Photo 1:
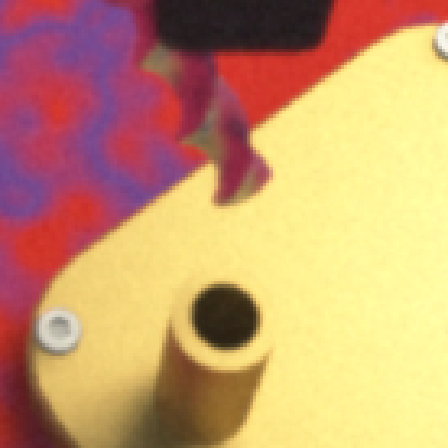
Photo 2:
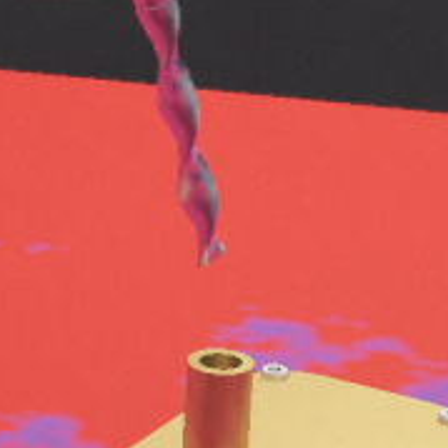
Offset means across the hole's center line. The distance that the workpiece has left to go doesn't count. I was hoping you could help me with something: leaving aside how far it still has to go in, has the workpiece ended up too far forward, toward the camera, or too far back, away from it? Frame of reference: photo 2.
back
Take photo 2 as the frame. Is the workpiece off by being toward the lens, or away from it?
Away from the lens, 5.2 mm.
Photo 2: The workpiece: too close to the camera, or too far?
Too far
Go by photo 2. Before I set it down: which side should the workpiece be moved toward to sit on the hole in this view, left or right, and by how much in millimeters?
Right, 2.2 millimeters
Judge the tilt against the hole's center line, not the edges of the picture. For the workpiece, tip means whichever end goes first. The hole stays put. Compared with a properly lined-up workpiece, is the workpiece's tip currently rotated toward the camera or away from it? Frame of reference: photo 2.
The tip is rotated 11.0° away from the camera.
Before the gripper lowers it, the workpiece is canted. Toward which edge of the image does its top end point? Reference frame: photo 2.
Left
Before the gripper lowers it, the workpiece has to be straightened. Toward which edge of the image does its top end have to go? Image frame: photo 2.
Right
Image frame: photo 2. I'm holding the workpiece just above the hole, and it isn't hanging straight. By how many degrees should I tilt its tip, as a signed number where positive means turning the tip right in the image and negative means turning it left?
-13.4°
